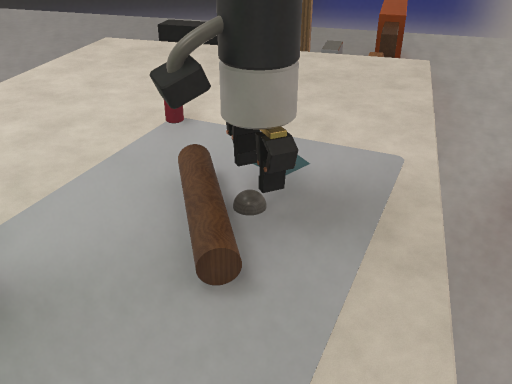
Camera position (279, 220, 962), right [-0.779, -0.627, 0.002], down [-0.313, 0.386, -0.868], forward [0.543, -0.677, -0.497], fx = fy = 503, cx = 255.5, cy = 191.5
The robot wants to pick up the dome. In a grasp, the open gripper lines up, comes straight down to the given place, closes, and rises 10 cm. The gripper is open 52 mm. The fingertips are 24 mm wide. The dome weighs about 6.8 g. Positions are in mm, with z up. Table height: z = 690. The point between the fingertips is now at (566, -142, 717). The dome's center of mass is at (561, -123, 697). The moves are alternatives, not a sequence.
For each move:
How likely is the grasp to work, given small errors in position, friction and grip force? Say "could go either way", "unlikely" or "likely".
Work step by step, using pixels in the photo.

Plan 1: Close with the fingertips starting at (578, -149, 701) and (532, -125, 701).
Open fingertips: (253, 182) and (274, 205)
Their height above the table: 11 mm
Way in: clear.
The fingers overlap it by 6 mm from their tips.
They meet a corner or a slope.
That's too steep for friction to hold.
Answer: unlikely

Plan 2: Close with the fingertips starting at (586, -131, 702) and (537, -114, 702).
Open fingertips: (236, 186) and (263, 207)
Their height above the table: 12 mm
Way in: clear.
The fingers overlap it by 6 mm from their tips.
They meet a corner or a slope.
That's too steep for friction to hold.
Answer: unlikely
